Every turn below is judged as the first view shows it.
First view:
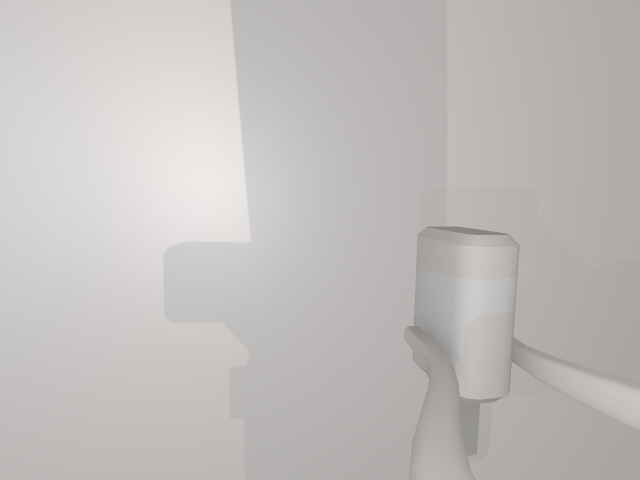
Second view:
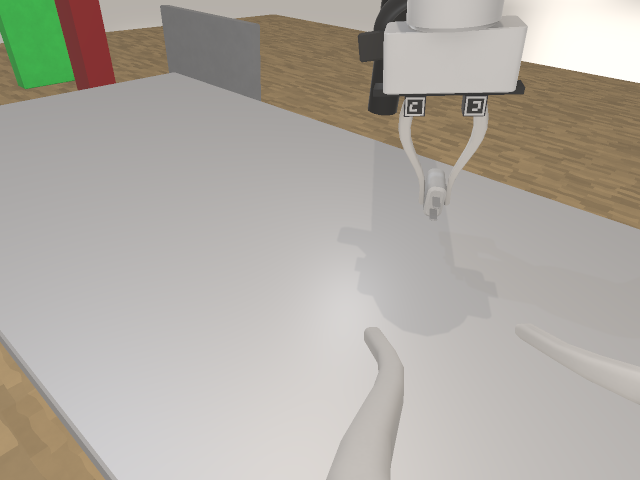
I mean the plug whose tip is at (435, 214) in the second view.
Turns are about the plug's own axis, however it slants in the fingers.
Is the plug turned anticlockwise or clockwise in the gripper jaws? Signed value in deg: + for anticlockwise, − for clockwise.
+7
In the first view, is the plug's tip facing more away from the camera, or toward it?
away
